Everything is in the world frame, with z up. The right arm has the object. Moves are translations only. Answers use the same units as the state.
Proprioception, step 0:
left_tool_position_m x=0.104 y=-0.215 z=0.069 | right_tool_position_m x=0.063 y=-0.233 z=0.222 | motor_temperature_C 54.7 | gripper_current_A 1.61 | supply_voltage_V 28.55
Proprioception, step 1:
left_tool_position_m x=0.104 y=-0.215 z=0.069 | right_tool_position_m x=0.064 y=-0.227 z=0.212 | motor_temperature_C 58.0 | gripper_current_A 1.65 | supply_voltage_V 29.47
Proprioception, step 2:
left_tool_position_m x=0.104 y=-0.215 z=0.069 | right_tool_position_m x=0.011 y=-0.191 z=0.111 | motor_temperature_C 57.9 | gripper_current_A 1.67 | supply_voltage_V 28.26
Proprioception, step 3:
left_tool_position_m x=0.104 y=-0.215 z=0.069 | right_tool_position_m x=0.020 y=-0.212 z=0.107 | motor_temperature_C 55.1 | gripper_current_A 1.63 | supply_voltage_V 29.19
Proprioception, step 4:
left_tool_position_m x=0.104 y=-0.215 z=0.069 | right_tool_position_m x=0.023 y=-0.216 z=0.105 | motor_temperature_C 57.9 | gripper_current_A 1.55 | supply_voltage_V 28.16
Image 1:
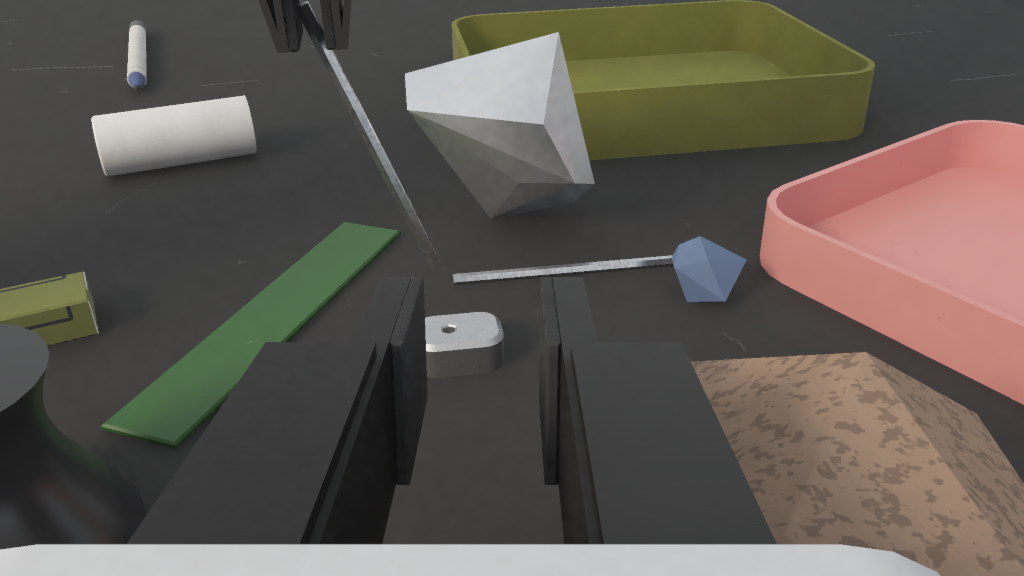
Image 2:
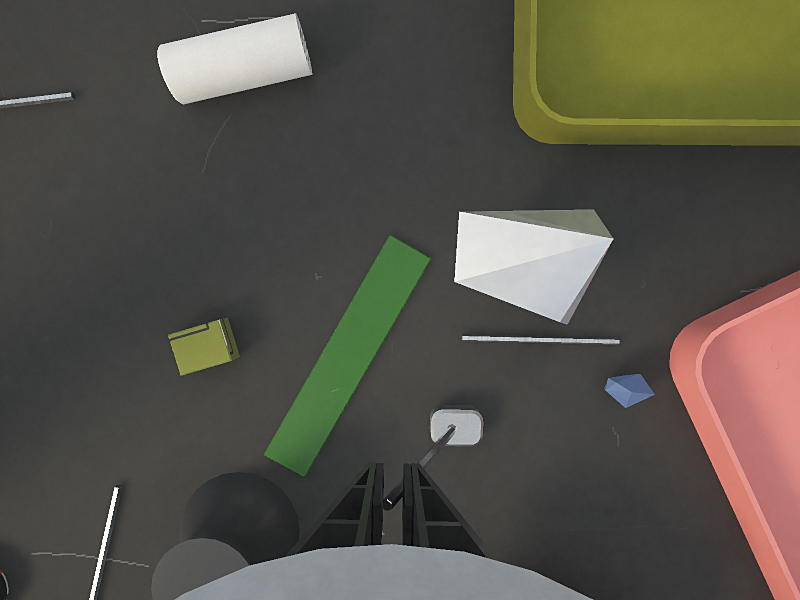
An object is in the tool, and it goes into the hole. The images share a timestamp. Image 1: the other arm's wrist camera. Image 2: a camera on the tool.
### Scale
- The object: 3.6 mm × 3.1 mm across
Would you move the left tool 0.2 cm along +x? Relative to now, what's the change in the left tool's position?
x=0.002 y=0.000 z=0.000

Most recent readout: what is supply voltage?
28.16 V

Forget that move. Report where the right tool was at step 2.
x=0.011 y=-0.191 z=0.111

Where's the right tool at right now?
x=0.023 y=-0.216 z=0.105
